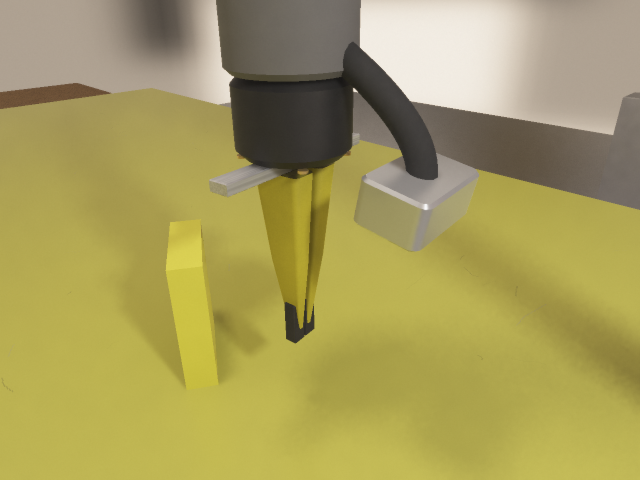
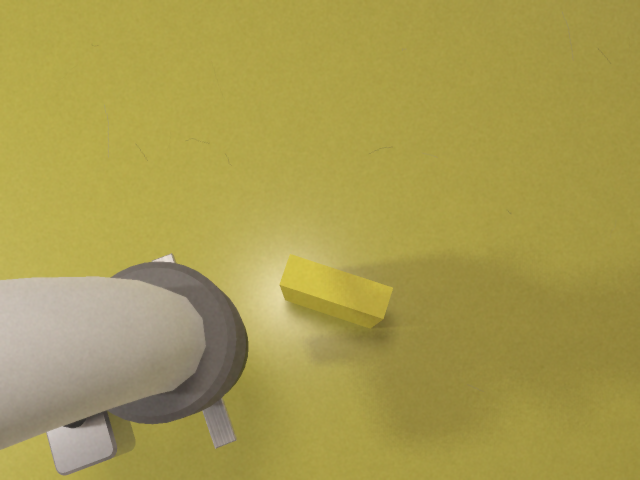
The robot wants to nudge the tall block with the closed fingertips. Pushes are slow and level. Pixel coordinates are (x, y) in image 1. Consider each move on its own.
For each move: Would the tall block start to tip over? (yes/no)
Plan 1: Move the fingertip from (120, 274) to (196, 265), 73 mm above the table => yes
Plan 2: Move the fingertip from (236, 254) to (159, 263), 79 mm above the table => yes
